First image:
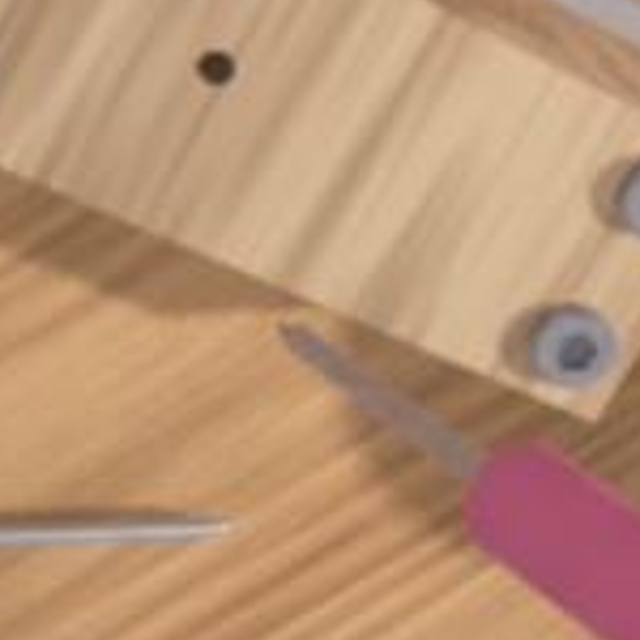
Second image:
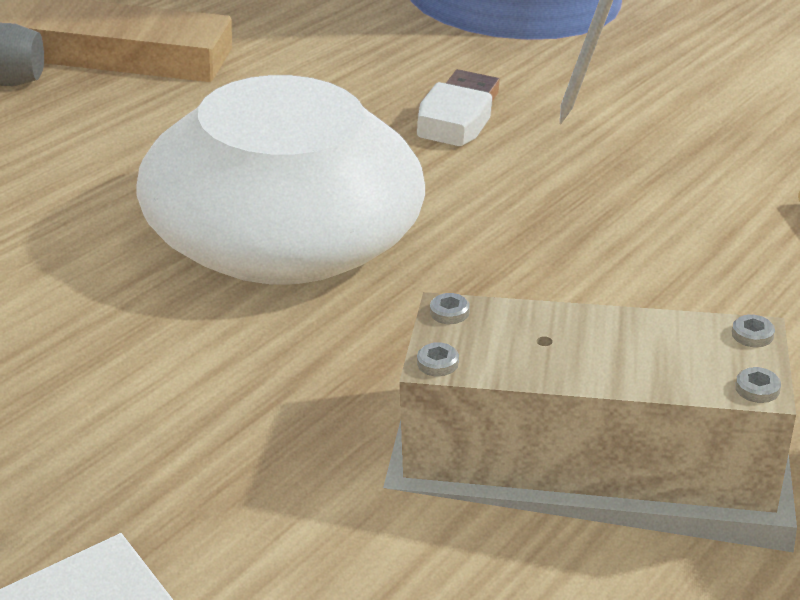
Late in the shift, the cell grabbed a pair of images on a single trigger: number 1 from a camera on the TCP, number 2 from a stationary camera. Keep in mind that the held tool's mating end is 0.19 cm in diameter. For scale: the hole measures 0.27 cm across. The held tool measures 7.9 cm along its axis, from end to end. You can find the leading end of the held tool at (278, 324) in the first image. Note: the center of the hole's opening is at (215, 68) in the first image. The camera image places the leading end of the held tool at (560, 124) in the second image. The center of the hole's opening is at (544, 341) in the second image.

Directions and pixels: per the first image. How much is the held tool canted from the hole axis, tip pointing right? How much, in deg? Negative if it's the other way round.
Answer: -21
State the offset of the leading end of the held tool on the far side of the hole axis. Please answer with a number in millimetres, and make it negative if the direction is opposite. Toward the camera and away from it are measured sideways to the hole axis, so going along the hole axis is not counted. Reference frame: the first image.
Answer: +2
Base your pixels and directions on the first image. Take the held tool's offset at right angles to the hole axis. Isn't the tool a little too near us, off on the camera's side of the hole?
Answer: No
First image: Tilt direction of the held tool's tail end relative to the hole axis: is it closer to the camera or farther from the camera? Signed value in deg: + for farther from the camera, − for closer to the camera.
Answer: +1
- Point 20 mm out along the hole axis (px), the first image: (241, 172)
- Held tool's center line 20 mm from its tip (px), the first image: (439, 441)
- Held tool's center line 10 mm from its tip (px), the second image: (584, 60)
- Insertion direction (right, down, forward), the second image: [0.03, 0.81, 0.58]
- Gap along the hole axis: 41 mm
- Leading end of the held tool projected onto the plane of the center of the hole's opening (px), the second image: (549, 346)
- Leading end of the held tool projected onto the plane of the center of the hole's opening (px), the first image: (220, 87)
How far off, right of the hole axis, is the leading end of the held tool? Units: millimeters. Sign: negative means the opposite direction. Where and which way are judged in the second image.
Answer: +1
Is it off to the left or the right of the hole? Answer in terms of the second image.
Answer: right
